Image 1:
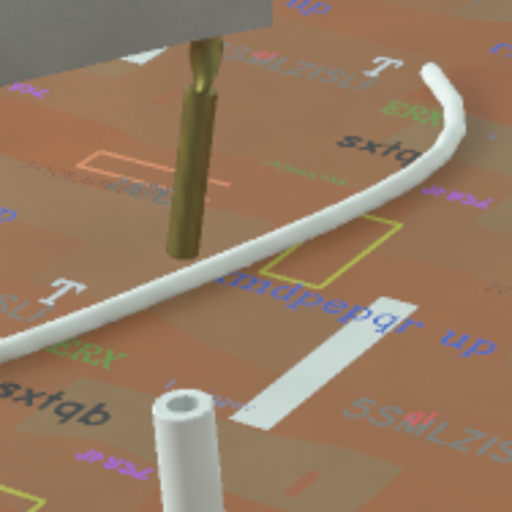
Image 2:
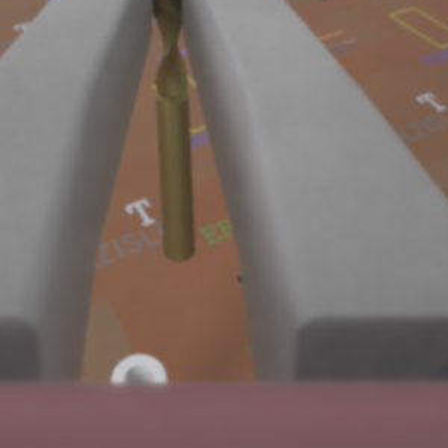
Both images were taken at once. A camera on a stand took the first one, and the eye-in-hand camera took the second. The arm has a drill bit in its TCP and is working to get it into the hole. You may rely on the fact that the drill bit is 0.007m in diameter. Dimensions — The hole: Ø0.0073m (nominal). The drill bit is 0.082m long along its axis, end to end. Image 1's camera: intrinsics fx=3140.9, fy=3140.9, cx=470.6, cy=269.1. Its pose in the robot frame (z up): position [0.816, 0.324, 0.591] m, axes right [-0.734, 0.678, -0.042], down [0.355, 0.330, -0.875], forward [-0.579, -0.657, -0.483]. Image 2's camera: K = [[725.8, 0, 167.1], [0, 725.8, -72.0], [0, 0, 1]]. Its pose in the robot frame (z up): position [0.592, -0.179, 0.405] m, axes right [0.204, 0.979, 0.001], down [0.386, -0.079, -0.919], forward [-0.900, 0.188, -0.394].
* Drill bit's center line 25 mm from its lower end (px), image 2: [174, 146]
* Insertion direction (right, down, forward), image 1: [0.04, 0.87, 0.48]
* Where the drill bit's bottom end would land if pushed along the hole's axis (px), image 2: [178, 382]
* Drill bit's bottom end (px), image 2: [179, 254]
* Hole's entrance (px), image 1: [183, 404]
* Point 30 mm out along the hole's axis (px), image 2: [137, 289]
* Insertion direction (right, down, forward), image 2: [0.00, 0.92, 0.39]
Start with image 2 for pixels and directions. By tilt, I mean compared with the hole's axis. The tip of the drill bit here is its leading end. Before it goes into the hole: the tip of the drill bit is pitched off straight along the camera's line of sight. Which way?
Toward the lens
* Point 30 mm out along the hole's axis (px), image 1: [170, 284]
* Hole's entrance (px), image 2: [139, 379]
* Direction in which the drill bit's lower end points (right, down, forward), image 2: [0.04, 0.99, 0.16]
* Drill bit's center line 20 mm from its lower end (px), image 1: [192, 165]
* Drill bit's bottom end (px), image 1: [182, 255]
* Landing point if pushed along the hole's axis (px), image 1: [198, 423]
